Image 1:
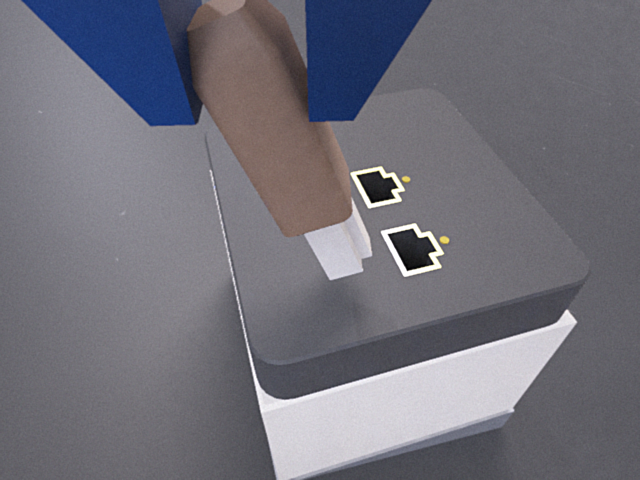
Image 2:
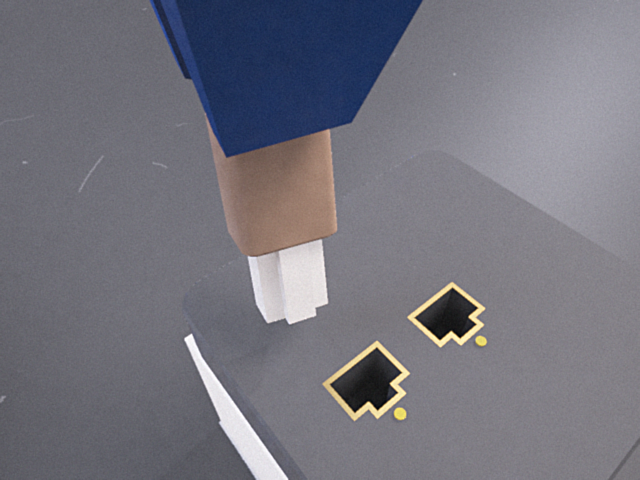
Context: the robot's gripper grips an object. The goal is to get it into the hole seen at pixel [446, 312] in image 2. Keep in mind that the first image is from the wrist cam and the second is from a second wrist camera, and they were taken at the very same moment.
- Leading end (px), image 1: (344, 255)
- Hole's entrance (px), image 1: (375, 186)
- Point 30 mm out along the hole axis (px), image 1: (386, 78)
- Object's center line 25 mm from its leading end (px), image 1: (295, 158)
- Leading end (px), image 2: (291, 304)
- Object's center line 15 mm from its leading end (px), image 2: (281, 232)
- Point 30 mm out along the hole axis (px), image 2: (484, 205)
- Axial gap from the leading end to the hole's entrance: 7.8 mm
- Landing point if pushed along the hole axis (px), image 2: (294, 327)
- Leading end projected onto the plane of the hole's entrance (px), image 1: (343, 278)
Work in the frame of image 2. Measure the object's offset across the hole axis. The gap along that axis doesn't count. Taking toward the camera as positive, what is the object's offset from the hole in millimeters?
8.7 mm
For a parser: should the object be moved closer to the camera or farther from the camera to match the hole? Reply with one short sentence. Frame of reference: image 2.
It should be moved farther from the camera.
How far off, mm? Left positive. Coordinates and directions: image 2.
29.5 mm
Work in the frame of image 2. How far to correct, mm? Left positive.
-29.5 mm
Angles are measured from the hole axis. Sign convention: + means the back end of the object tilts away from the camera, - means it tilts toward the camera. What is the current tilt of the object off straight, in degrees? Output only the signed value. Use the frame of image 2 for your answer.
+20
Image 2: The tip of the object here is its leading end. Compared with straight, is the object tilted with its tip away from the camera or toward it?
It's tilted with its tip toward the camera.
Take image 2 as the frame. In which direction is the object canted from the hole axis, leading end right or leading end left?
Right
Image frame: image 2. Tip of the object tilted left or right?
Right
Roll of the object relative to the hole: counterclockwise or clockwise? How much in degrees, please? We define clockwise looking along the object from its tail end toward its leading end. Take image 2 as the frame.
14° clockwise
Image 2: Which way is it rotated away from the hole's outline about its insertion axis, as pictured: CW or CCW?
CW
